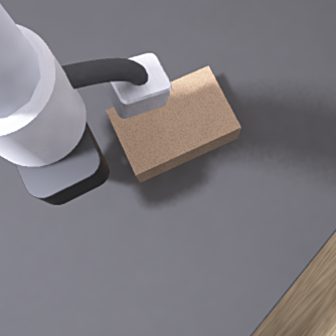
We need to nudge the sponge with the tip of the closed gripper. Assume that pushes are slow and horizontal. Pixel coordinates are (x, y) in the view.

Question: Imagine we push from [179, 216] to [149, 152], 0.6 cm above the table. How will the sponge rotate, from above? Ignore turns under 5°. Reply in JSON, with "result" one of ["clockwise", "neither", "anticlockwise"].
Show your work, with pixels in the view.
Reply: In the view, it goes mostly up.
The center of mass is at [174, 124].
The push's line passes left of the center of mass.
Pushing up, left of the center of mass, turns it clockwise.
Answer: {"result": "clockwise"}
